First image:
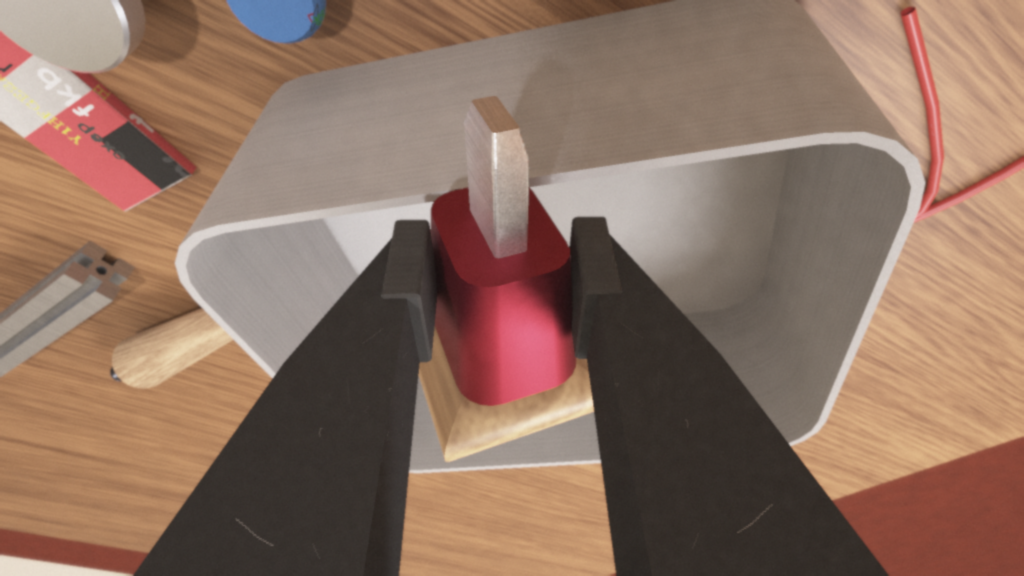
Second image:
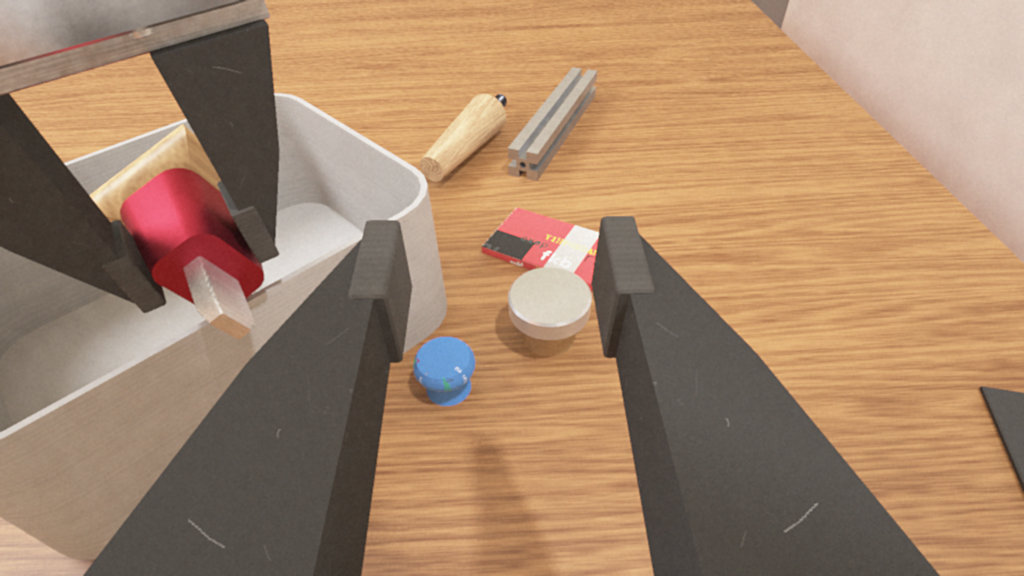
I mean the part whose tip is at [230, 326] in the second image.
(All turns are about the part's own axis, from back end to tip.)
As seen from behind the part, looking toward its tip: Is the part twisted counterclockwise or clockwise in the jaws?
Clockwise
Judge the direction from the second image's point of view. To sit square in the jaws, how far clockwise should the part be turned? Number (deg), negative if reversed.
19
